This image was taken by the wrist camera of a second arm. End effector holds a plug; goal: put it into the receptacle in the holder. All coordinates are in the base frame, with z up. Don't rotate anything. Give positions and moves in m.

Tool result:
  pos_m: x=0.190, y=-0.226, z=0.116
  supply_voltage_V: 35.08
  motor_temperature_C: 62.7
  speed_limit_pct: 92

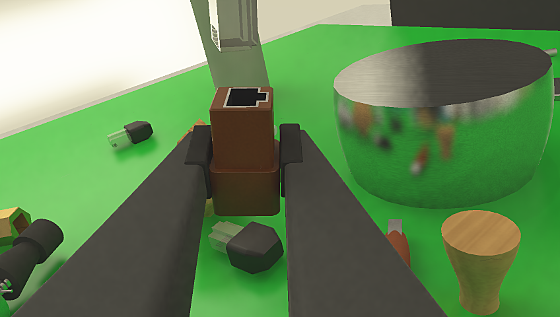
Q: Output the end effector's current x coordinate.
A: 0.190 m
